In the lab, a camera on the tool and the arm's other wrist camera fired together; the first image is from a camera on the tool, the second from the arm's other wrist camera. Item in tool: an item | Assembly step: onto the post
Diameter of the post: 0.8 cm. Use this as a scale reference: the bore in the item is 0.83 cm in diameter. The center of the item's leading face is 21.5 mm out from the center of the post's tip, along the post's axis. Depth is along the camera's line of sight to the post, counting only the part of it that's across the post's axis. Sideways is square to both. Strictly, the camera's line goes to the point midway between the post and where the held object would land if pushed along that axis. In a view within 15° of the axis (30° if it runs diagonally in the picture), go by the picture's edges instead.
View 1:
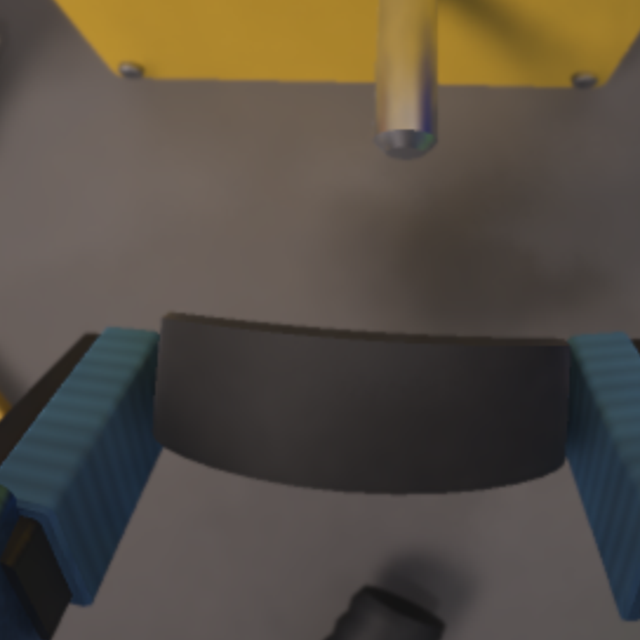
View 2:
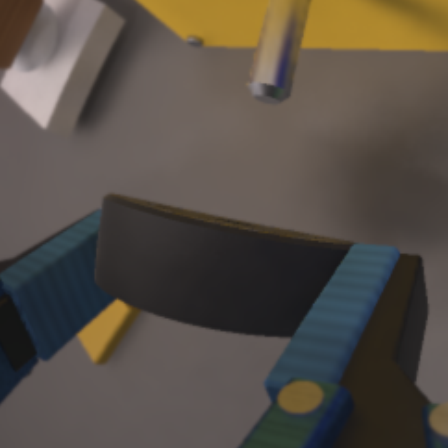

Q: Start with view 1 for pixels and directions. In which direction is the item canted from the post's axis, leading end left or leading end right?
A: right
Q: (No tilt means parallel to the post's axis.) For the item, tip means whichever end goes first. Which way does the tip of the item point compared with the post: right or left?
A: Right
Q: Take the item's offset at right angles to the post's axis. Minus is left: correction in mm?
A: 4.0 mm
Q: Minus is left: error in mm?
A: -4.0 mm
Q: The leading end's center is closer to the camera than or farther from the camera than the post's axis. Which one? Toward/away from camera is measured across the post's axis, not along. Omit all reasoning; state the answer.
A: farther
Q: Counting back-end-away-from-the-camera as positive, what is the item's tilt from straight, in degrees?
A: 3 degrees
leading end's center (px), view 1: (366, 332)
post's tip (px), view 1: (405, 153)
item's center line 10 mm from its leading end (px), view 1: (361, 415)
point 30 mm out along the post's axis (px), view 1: (399, 404)
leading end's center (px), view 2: (235, 222)
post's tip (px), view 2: (267, 99)
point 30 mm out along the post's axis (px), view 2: (241, 274)
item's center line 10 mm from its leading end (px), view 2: (229, 279)
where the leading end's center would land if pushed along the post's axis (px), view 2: (255, 103)
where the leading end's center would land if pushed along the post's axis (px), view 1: (372, 159)
